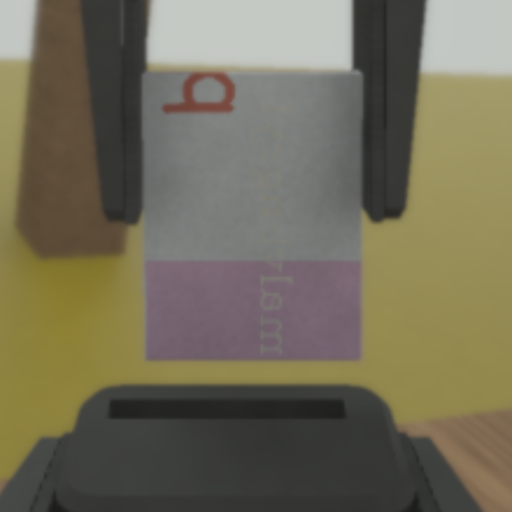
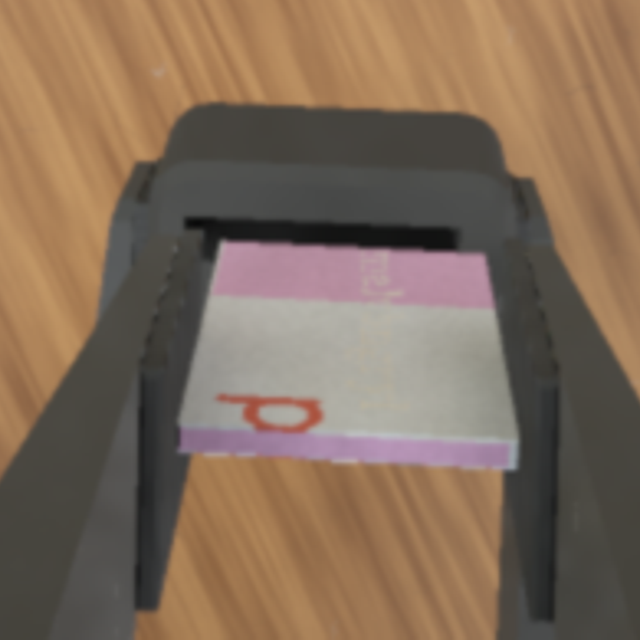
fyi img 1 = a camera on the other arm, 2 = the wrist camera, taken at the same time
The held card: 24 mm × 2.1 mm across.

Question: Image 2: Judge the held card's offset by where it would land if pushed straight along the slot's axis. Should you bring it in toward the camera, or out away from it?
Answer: Out away from it
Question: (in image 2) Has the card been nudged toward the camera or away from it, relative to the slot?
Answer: Toward it
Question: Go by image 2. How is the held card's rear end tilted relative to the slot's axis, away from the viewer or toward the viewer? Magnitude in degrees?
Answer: 4° toward
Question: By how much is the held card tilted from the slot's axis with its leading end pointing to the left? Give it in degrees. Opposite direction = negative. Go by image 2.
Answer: 0
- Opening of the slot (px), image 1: x=226, y=409
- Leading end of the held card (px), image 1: x=252, y=357
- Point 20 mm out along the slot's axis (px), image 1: x=226, y=234
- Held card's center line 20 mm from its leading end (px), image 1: x=252, y=179
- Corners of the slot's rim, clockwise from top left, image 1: x=110, y=399, x=343, y=399, x=347, y=419, x=105, y=419
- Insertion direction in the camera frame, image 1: [0.00, 0.99, 0.12]
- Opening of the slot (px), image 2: x=321, y=244
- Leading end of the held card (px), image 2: x=352, y=258
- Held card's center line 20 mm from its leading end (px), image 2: x=349, y=364
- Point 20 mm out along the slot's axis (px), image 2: x=314, y=359
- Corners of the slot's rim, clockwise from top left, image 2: x=184, y=216, x=460, y=227, x=458, y=272, x=182, y=260
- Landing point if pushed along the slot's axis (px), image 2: x=352, y=231
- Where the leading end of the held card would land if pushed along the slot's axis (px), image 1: x=252, y=403
